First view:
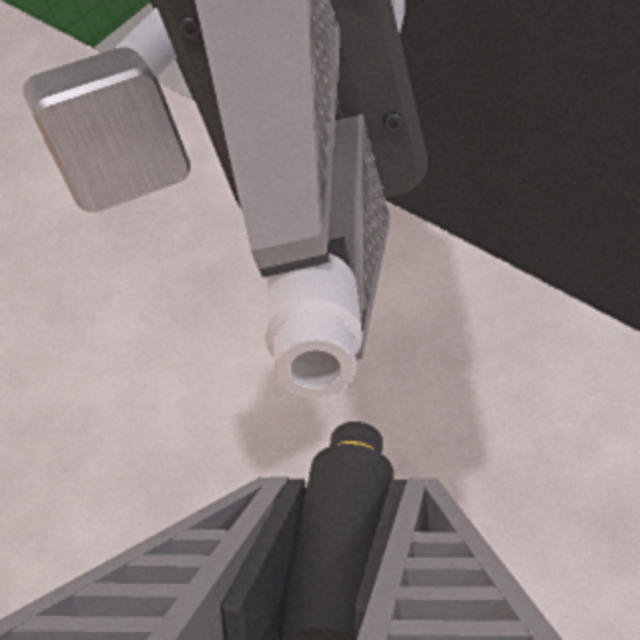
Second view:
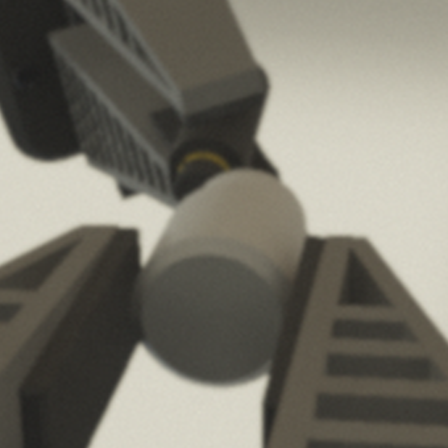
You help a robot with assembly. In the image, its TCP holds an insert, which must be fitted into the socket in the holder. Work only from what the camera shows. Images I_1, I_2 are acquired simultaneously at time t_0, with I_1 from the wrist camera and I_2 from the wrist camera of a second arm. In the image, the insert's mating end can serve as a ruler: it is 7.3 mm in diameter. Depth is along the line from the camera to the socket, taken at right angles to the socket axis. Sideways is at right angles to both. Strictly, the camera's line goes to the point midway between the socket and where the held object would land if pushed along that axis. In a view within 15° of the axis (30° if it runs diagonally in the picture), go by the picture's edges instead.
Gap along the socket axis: 29 mm

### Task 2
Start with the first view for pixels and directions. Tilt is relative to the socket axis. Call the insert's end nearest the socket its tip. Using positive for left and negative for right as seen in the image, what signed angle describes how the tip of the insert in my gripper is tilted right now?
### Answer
-10°
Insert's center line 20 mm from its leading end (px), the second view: (222, 124)
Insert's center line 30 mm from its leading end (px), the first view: (329, 628)

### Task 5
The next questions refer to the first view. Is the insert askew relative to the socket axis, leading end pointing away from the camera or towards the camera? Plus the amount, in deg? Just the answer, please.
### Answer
Towards, 2°

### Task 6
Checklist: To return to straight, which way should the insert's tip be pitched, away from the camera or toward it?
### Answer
The tip should be pitched 2° away from the camera.

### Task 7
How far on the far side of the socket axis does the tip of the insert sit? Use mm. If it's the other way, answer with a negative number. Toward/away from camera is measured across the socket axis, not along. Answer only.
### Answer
-13

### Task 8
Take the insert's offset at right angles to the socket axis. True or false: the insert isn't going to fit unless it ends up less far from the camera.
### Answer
False
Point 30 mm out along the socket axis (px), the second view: (281, 140)
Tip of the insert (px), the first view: (357, 438)
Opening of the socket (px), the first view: (315, 369)
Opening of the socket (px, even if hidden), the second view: (248, 224)
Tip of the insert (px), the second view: (199, 193)
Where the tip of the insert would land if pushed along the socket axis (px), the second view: (152, 284)
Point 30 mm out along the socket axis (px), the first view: (323, 506)
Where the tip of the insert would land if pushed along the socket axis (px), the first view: (345, 307)
